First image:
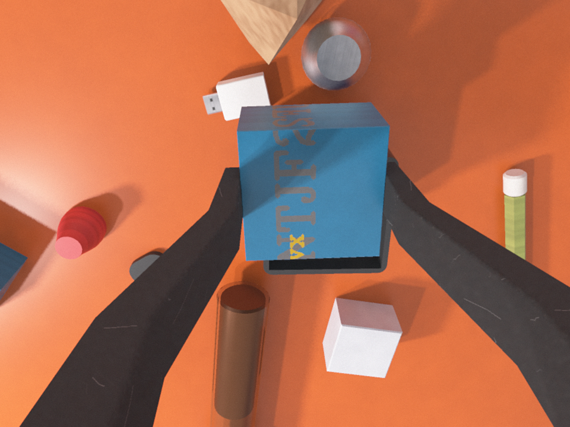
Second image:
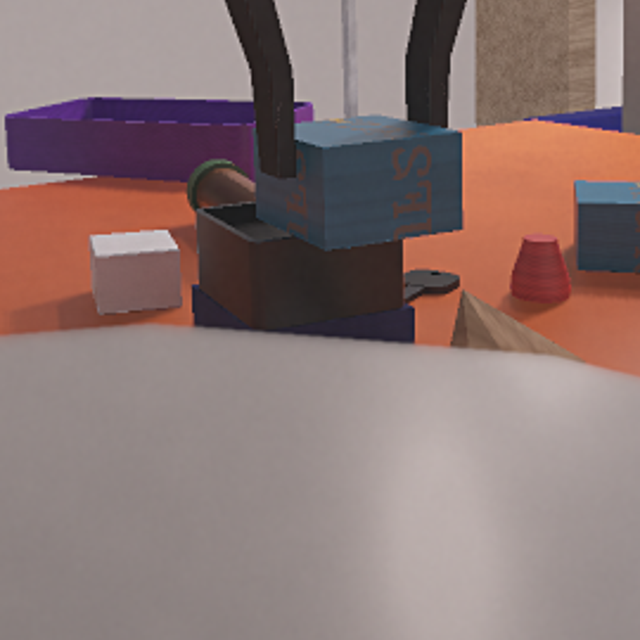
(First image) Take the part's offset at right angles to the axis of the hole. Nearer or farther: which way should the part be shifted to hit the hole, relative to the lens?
Farther

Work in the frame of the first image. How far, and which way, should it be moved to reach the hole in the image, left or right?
3.1 mm right

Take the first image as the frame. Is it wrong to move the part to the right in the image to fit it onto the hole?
No

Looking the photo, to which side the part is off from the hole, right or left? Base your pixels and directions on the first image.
Left
